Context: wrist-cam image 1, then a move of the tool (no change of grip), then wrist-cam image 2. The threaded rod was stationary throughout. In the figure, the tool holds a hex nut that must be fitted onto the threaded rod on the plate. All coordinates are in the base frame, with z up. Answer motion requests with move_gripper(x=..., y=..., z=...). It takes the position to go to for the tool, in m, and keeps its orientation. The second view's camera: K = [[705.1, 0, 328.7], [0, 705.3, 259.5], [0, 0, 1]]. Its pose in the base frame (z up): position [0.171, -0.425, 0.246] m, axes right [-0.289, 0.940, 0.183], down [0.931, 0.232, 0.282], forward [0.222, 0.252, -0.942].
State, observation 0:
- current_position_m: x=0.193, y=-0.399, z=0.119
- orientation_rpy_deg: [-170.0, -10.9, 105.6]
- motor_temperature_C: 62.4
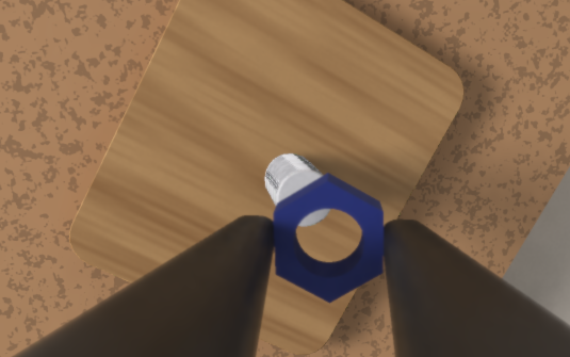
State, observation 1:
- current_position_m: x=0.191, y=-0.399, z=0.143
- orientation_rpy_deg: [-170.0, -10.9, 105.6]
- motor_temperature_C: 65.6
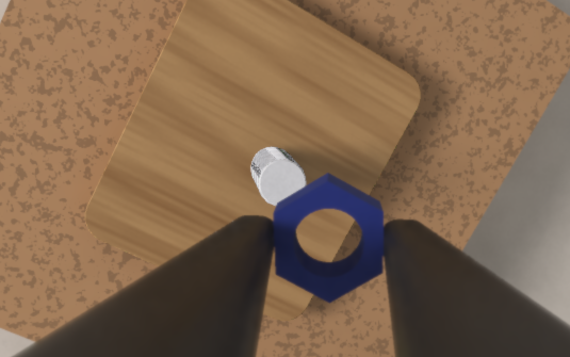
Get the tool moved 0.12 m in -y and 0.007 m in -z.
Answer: move_gripper(x=0.191, y=-0.519, z=0.136)
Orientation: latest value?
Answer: [-170.0, -10.9, 105.6]
